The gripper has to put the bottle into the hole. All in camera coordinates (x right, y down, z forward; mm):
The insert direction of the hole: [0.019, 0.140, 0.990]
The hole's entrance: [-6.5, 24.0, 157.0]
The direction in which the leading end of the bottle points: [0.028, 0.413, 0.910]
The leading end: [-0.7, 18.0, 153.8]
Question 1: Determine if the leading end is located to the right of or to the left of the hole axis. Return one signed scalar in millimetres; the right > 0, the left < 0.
5.9

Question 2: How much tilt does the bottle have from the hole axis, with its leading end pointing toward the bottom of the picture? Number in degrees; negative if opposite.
16.4

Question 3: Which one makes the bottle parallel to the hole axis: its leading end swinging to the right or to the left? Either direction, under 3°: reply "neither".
neither

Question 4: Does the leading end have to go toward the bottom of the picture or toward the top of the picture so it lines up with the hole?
down
